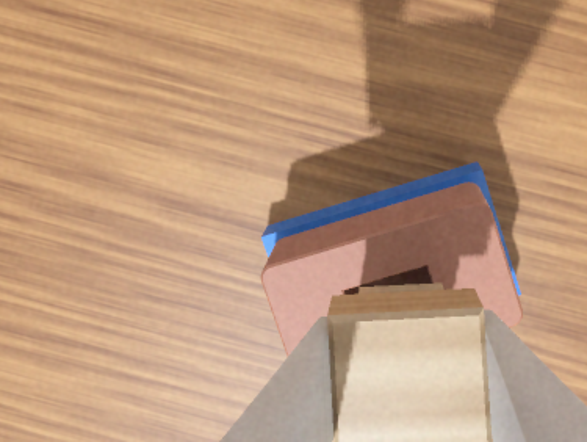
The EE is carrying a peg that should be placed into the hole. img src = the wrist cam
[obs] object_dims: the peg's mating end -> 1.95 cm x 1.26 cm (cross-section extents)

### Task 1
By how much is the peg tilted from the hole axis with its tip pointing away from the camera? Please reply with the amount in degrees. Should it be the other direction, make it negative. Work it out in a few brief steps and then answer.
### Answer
If it were straight, the peg would be seen about 27° from end-on
It's seen about 20° from end-on
Its back end leans 27 - 20 = 7° nearer to the camera, so its tip points further from the camera
Final answer: 7

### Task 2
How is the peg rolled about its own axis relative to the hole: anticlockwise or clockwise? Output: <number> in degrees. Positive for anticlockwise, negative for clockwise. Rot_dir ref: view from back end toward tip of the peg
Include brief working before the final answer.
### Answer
Across its tip, its midline runs from (360, 314) to (443, 310)
Matched to the hole, that would run from (362, 324) to (441, 299)
So it's rolled about 14° clockwise
Final answer: -14

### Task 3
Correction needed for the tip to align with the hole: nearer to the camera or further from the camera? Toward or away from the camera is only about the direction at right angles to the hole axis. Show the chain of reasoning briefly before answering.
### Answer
Tip at (402, 312), hole at (393, 305)
Gap along the axis ≈ 1.2 mm
Pushed straight in, it lands at (402, 309)
Its miss has a component of 4.2 px further from the camera
Scale that way ≈ 4.06 px/mm
Offset = 4.2 / 4.06 = 1.0 mm
Final answer: nearer

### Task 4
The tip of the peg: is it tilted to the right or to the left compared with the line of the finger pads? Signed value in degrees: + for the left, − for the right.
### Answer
1

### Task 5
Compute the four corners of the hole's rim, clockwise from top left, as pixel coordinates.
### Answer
(343, 291), (426, 266), (444, 320), (361, 344)

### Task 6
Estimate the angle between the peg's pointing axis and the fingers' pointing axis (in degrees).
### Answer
7°

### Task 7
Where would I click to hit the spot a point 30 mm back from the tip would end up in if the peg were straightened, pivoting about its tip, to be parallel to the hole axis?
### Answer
(406, 391)
